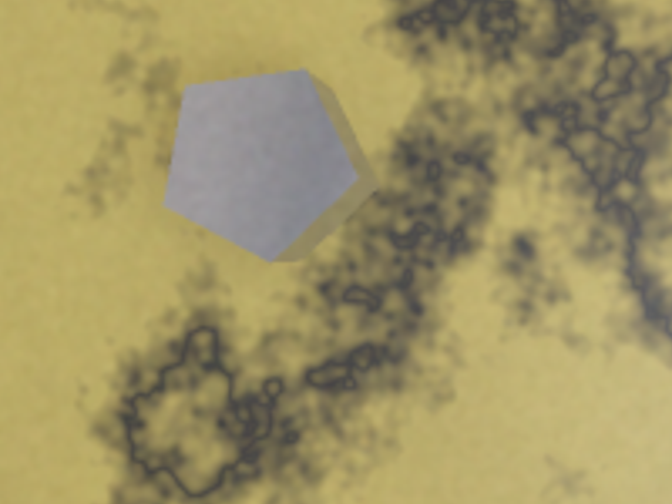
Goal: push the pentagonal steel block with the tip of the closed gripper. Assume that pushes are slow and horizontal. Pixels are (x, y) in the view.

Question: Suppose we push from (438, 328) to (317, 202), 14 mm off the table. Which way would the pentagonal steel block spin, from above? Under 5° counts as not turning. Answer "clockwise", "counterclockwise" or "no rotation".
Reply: no rotation
